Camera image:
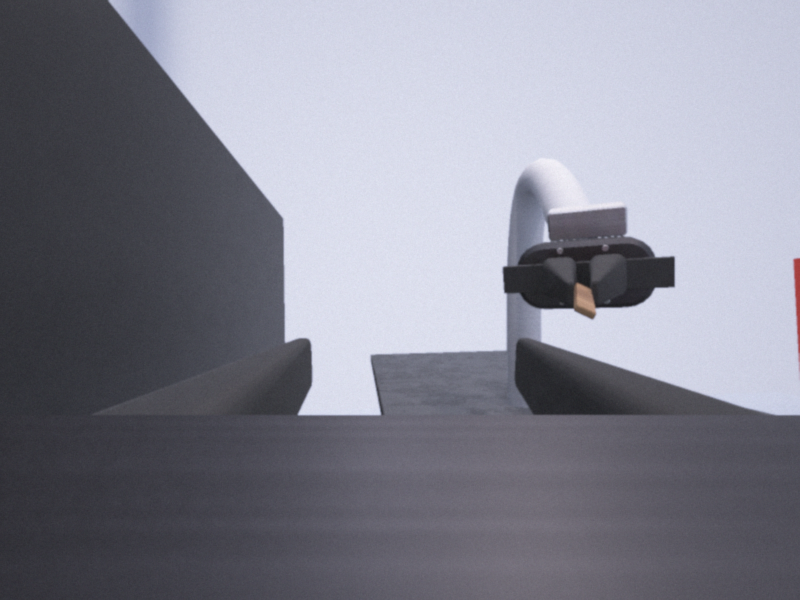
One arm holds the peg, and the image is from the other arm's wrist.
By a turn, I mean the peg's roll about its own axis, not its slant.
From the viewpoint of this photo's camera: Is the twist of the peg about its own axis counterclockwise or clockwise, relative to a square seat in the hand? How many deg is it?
clockwise, 29.2 degrees
